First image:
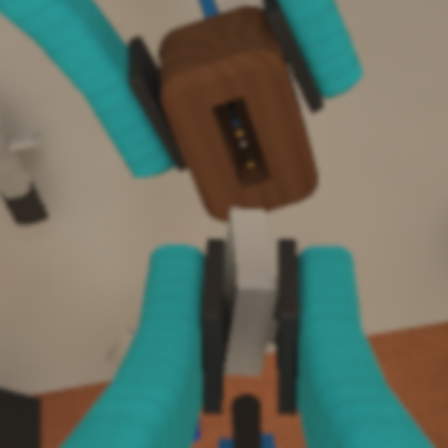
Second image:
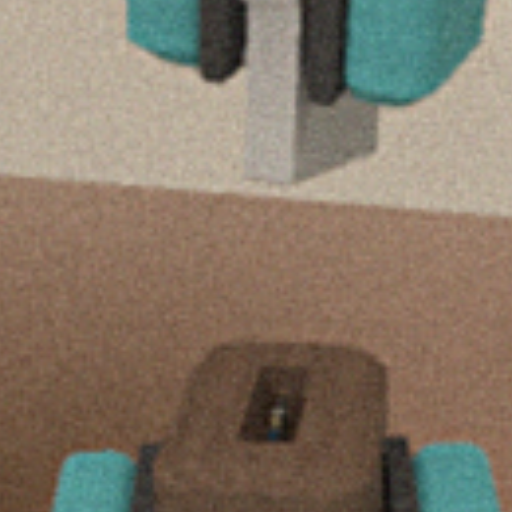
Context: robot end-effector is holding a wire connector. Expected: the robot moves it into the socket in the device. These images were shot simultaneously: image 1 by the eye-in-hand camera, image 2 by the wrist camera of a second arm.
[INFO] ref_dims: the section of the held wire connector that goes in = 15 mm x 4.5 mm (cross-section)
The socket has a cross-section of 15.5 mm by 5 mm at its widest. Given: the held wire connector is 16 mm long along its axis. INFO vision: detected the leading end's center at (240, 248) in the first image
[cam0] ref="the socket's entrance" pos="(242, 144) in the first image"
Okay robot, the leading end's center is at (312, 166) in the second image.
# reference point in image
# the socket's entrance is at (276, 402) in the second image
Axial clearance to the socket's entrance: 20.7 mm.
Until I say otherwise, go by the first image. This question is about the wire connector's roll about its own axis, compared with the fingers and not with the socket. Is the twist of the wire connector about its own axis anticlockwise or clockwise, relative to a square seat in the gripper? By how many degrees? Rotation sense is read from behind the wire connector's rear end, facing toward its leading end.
clockwise, 7°
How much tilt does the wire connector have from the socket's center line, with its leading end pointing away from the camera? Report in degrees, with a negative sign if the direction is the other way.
-5
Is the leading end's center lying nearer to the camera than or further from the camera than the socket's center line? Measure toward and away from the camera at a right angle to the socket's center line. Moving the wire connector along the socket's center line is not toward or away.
further
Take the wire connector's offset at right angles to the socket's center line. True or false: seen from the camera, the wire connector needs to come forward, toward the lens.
True
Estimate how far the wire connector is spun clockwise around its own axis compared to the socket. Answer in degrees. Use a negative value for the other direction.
23
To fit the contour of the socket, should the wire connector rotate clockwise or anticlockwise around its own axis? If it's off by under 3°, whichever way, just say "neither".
anticlockwise
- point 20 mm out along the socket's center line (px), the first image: (255, 223)
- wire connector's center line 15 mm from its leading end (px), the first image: (249, 328)
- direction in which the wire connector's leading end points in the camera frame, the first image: [-0.06, -0.74, 0.67]
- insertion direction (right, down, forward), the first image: [-0.07, -0.67, 0.74]
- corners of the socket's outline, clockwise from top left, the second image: (260, 364), (313, 366), (294, 443), (236, 441)
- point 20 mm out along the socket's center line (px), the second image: (272, 185)
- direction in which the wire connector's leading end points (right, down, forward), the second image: [-0.02, 0.90, 0.43]
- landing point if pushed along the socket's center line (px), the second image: (314, 389)
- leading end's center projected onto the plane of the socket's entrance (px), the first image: (228, 165)
